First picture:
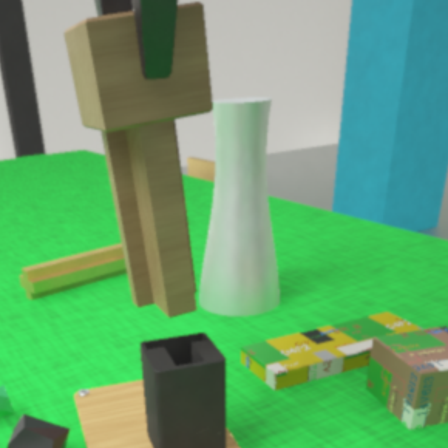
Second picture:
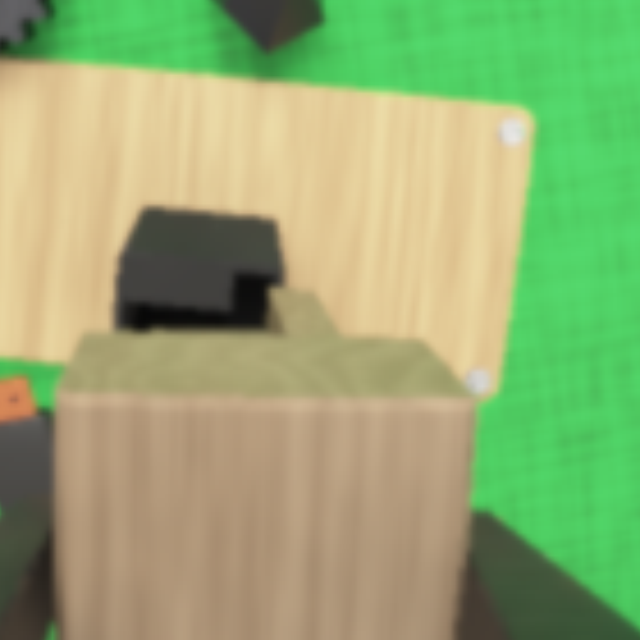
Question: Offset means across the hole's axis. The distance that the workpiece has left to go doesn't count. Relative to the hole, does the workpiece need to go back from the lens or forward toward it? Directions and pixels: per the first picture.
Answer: Forward toward the lens, 6.3 mm.

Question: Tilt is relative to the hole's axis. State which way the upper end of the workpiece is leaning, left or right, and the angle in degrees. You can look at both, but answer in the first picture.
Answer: Left, 5 degrees

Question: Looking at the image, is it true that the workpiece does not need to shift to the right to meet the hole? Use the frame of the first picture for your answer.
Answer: No

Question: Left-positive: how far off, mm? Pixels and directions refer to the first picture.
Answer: 2.9 mm

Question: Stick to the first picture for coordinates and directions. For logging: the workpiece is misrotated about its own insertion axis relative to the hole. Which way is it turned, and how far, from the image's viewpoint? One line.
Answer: counterclockwise 4 degrees
